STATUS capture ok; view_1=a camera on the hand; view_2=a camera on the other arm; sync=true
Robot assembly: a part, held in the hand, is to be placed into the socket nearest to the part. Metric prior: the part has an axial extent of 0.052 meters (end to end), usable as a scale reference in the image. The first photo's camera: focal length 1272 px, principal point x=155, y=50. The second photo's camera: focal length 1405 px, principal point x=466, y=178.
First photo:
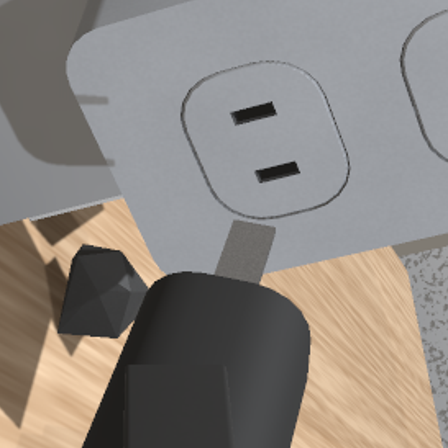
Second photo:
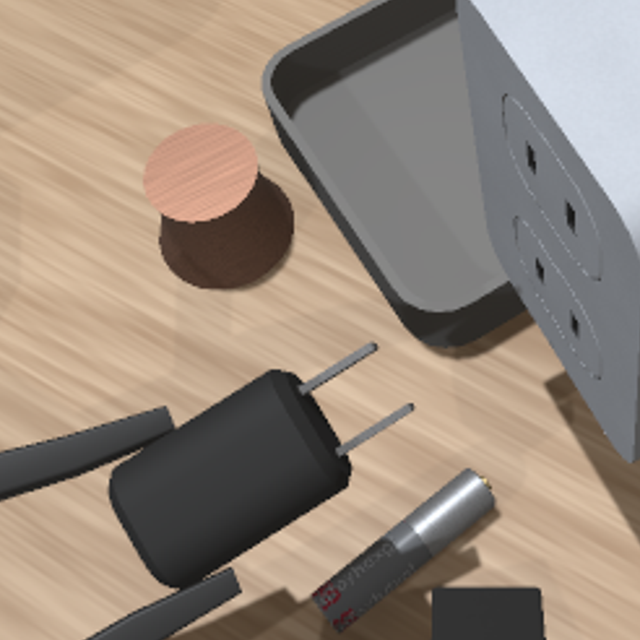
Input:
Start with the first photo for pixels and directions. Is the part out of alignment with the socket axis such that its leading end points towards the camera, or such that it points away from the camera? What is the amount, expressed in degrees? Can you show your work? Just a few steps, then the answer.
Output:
Leading end at x=253, y=256
20 mm back along its center line: x=221, y=353
If it were straight, that would be at x=245, y=348
The difference has a component of 8.8 px away from the camera
At about 5.45 px/mm, that's 8.8 / 5.45 = 1.6 mm
Its tail end leans asin(1.6 / 20) = 5° that way, so its leading end points towards the camera
So: towards, 5 degrees
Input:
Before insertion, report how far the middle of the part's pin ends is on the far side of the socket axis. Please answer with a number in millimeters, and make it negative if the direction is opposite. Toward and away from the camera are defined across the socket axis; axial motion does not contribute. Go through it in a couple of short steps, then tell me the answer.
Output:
The first photo: leading end at x=253, y=256, socket at x=265, y=143
The second photo: leading end at x=394, y=375, socket at x=557, y=298
Let g be the gap along the axis, d the offset away from the first photo's camera, and s the offset to the right in the first photo
s ≈ -0.5 mm
In the first photo it looks 17.2 mm out along the axis: 0.55 g + 0.83 d = 17.2
In the second photo it looks 32.2 mm out along the axis: 0.98 g - 0.01 d - 0.2 s = 32.2
Solving: g = 32.7 mm, d = -1.0 mm
So: -1.0
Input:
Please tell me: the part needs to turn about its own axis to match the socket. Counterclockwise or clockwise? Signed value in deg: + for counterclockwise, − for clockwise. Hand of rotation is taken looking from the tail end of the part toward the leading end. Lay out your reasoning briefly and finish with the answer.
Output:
Across its leading end, its midline runs from x=233, y=252 to x=273, y=260
Matched to the socket, that would run from x=234, y=258 to x=272, y=254
So it's rolled about 22° clockwise
So: 22
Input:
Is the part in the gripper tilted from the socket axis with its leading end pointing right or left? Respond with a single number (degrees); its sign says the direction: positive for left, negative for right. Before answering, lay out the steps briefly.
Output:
Leading end at x=253, y=256
20 mm back along its center line: x=221, y=353
If it were straight, that would be at x=245, y=348
The difference has a component of 24.0 px left
At about 7.3 px/mm, that's 24.0 / 7.3 = 3.3 mm
Its tail end leans asin(3.3 / 20) = 9° that way, so its leading end points right
So: -9
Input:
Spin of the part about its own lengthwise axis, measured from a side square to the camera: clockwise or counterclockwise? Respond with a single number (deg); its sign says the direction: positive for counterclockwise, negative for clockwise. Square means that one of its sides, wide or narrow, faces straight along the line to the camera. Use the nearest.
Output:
11
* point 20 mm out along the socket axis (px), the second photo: x=460, y=348
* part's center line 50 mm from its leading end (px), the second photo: x=155, y=525
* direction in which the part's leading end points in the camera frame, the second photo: [0.85, -0.53, 0.03]
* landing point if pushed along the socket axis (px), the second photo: x=553, y=292
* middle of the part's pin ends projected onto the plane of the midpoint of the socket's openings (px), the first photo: x=263, y=137
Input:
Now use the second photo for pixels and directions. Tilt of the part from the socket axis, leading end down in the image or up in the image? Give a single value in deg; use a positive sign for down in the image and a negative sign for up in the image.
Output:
-5
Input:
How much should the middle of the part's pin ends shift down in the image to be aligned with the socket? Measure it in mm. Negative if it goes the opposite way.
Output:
1.1
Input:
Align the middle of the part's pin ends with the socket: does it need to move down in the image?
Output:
yes
